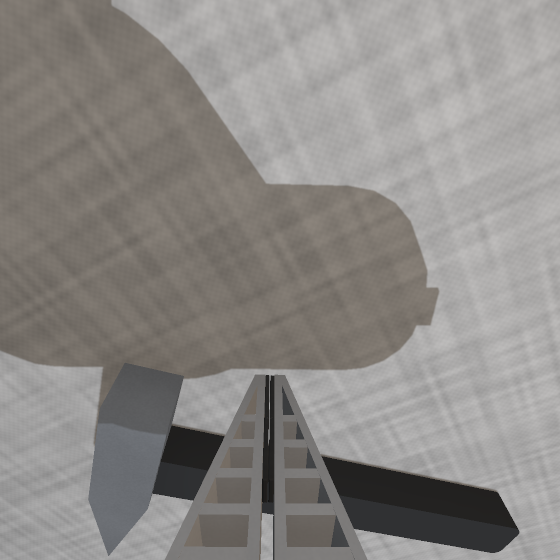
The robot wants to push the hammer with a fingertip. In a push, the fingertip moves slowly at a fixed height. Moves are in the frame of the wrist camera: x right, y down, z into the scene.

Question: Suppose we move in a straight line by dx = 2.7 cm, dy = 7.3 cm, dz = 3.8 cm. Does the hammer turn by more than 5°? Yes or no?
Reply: Yes

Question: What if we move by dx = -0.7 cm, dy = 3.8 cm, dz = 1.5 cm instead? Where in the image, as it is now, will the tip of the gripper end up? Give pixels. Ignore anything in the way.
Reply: (251, 477)
